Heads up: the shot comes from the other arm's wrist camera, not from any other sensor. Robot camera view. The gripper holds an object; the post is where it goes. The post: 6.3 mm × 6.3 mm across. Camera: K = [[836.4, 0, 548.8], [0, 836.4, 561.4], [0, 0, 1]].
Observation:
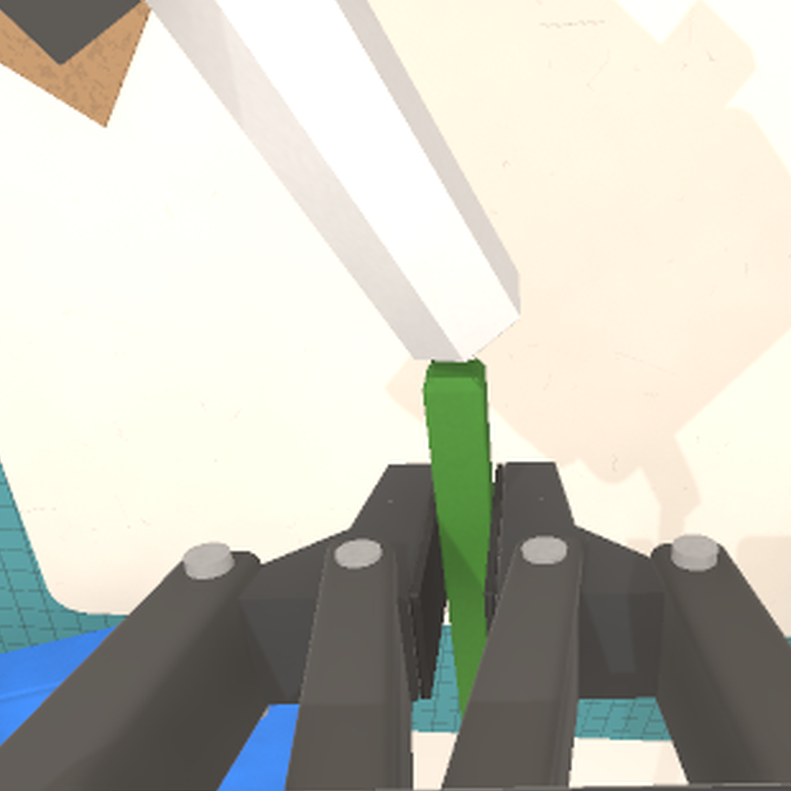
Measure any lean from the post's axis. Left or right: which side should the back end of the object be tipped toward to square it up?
Right

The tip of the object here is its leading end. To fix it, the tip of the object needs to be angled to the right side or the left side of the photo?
It needs to be angled to the left side.

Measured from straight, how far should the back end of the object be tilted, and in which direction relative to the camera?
12.9°, away from the camera

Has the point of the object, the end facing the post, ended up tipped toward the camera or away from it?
Away from it

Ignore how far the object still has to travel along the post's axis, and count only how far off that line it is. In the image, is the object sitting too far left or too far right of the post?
Right
